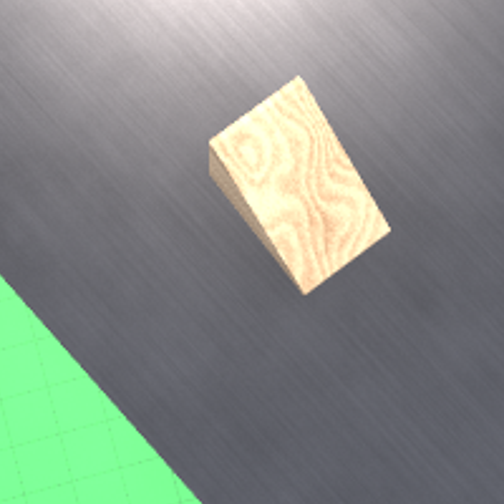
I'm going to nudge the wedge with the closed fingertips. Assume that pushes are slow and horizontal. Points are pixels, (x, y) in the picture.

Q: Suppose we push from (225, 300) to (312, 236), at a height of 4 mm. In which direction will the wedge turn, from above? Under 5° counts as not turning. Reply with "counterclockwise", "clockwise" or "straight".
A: counterclockwise
